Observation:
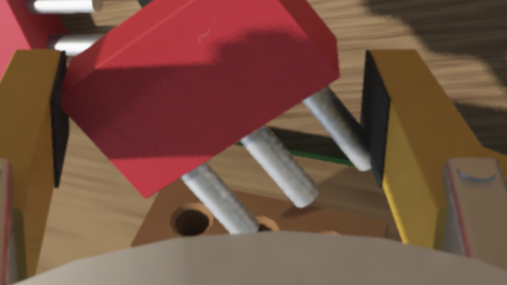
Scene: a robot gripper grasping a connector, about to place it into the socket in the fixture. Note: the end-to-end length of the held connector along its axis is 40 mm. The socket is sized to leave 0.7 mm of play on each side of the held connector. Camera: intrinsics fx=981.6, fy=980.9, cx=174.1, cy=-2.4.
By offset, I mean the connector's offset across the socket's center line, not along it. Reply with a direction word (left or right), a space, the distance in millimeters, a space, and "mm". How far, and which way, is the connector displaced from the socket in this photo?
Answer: right 9.1 mm
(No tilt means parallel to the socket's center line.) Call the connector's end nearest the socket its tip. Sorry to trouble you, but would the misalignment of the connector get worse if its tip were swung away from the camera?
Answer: No
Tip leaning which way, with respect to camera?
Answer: Toward the camera.
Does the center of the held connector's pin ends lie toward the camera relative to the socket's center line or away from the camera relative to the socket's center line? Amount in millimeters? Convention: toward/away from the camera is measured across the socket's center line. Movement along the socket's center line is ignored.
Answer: Toward, 1.1 mm
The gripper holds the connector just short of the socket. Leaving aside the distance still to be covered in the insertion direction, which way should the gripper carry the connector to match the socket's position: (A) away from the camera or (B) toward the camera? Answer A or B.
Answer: A
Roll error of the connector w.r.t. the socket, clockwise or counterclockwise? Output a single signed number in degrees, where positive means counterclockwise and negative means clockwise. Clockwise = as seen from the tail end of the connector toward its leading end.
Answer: 22
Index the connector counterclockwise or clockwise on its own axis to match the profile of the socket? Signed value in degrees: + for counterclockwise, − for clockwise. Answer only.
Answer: -22
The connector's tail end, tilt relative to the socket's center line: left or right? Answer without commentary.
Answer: Left
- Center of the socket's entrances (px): (257, 234)
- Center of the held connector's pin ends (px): (307, 196)
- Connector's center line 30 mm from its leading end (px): (191, 61)
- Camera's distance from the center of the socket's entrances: 17.0 cm
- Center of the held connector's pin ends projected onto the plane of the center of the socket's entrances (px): (312, 232)
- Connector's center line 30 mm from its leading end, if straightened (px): (289, 55)
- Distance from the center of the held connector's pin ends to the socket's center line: 9.2 mm
